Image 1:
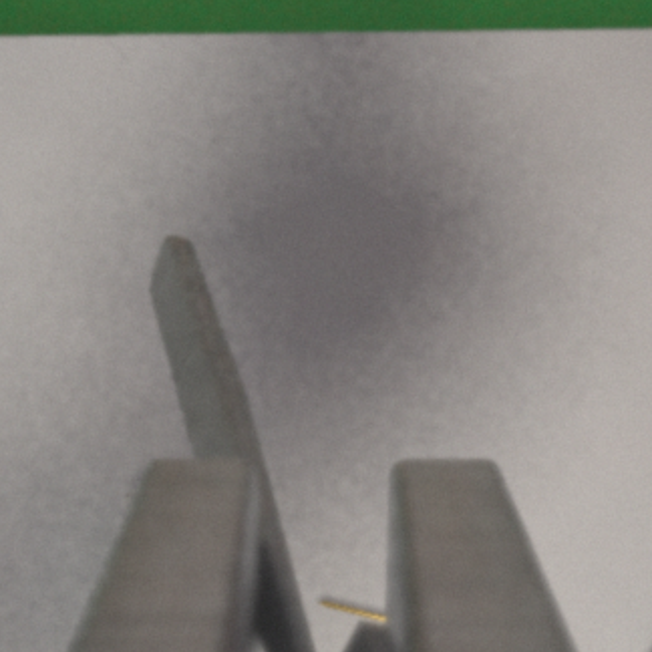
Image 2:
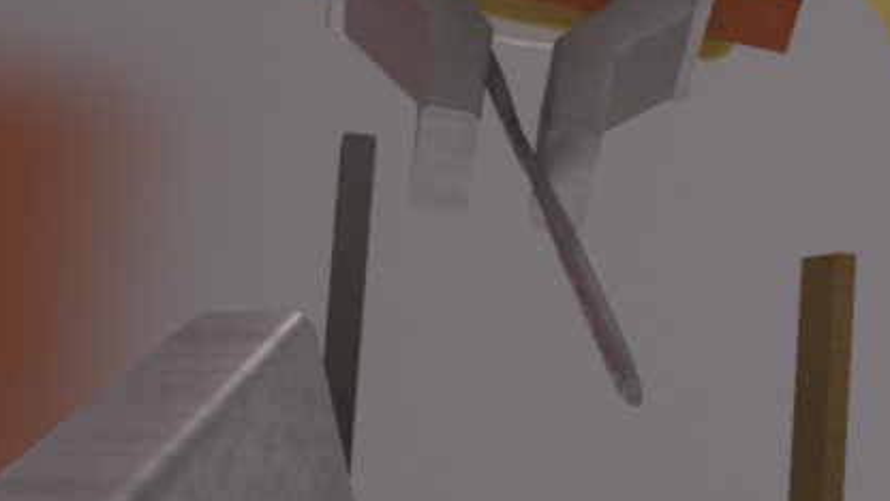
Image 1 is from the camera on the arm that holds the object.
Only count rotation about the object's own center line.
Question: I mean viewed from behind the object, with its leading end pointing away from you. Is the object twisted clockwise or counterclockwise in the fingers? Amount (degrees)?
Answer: Clockwise, 24.2°

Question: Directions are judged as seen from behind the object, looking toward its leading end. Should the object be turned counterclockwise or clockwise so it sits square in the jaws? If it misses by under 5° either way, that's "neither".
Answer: Counterclockwise

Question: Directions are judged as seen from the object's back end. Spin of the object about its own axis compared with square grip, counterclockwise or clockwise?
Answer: Clockwise

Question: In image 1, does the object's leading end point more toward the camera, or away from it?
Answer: Away
